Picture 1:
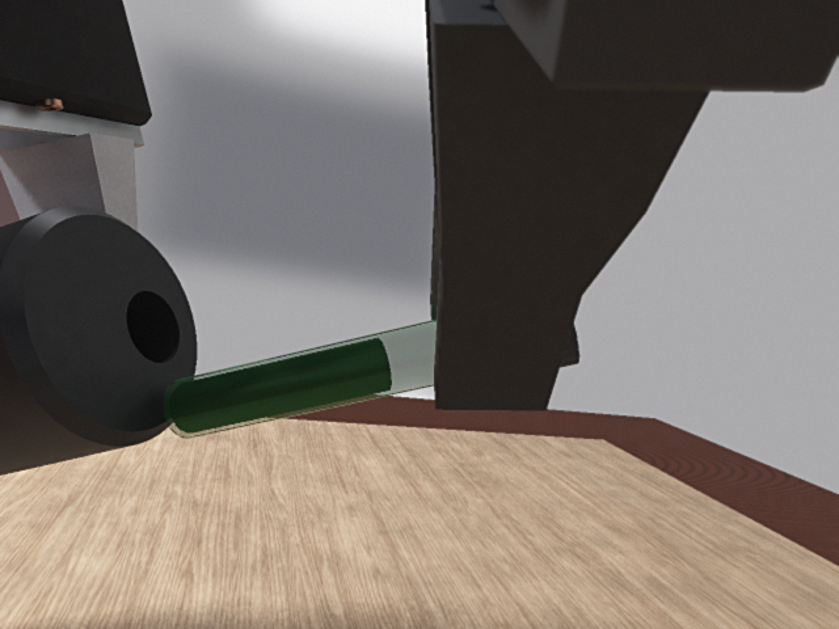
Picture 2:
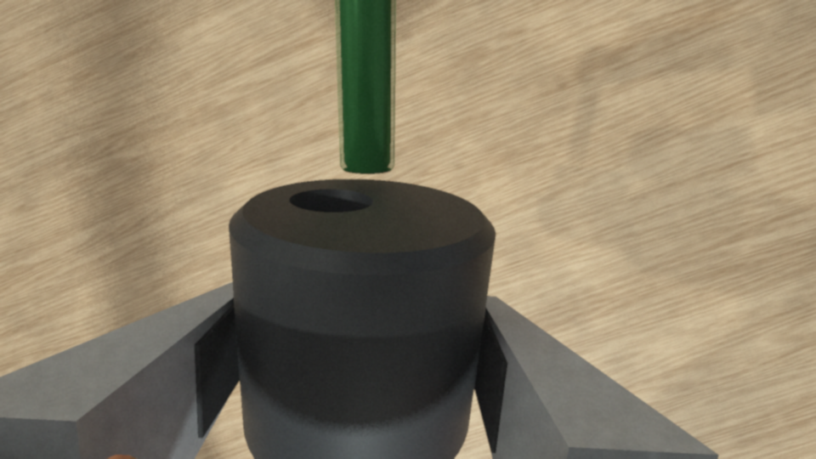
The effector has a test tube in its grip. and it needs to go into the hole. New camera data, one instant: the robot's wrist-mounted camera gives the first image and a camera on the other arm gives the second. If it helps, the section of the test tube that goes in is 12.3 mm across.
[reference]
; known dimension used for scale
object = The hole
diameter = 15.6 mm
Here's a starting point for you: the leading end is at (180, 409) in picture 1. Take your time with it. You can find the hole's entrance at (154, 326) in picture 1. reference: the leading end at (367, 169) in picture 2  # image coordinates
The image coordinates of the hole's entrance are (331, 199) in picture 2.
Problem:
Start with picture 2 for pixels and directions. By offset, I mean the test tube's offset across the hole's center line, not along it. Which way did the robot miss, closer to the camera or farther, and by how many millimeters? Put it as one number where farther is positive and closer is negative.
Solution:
+16.6 mm

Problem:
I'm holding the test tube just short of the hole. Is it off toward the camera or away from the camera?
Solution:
It's off away from the camera.

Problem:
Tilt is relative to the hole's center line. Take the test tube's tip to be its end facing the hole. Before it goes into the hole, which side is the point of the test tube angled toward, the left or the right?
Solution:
It's angled toward the right.

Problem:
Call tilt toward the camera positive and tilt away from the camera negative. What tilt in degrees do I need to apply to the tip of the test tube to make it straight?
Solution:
-1.8°

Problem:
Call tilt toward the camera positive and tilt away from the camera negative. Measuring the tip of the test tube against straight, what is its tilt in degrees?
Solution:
+1.8°
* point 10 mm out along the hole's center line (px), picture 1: (196, 315)
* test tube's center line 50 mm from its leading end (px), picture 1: (415, 356)
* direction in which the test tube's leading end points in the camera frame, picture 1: [-0.96, 0.23, 0.14]
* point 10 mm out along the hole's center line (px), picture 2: (332, 147)
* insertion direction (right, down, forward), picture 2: [-0.07, 0.94, 0.33]
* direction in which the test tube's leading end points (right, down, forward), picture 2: [-0.02, 0.95, 0.31]
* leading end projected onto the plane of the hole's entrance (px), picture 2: (367, 180)
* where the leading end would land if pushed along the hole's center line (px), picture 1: (170, 412)
